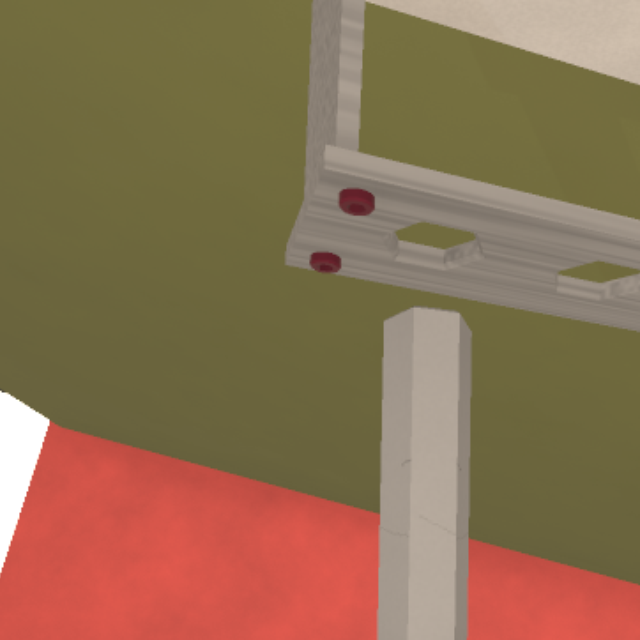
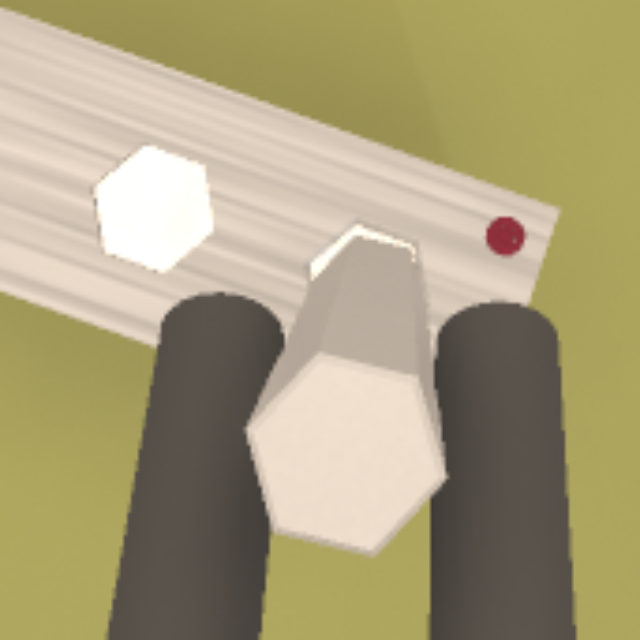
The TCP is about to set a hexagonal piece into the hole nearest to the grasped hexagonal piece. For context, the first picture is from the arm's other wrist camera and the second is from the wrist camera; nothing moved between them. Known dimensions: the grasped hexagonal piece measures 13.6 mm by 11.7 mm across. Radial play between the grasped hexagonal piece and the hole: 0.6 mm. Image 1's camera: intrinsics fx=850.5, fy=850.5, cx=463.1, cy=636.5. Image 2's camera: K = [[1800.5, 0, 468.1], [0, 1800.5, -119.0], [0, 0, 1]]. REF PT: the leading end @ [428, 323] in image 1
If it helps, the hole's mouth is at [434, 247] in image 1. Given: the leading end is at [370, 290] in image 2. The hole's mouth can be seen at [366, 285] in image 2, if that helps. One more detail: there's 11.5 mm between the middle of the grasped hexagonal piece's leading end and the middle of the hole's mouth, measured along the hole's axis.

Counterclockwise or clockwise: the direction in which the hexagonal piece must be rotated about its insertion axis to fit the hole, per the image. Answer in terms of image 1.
clockwise
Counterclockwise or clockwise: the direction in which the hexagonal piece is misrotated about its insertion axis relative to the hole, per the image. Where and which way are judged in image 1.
counterclockwise
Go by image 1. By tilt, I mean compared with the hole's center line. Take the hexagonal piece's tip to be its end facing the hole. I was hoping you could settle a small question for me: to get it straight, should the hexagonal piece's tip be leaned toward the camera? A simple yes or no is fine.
Yes
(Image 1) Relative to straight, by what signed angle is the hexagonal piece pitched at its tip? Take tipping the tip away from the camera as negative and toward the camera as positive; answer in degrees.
-5°
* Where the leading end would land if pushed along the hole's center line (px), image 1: [431, 246]
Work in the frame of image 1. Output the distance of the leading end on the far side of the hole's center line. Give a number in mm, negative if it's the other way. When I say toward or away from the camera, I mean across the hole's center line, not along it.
-0.2
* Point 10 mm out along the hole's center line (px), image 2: [367, 288]
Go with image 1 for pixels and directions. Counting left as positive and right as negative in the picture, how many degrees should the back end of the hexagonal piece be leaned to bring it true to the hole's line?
2°
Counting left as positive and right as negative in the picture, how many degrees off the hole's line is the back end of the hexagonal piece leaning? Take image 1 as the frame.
-2°
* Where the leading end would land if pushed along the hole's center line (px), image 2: [369, 287]
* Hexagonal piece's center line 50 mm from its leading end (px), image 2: [361, 352]
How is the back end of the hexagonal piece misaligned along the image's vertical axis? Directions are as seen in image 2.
Tilted down
